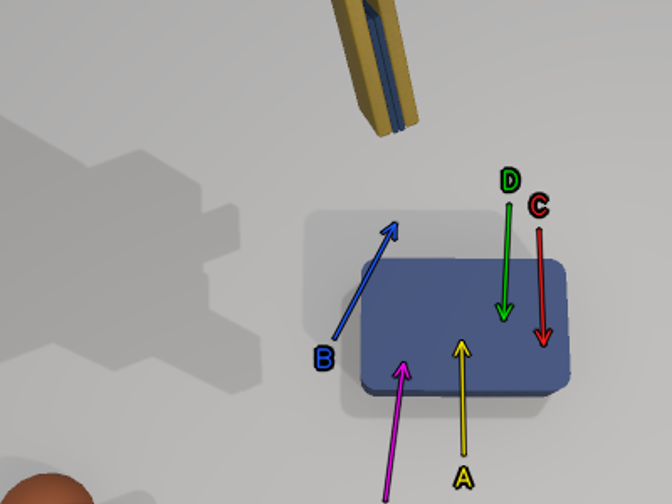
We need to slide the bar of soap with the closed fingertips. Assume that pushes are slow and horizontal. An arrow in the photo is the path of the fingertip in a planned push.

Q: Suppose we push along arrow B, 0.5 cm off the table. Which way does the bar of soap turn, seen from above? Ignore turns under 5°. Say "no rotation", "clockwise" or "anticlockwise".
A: clockwise
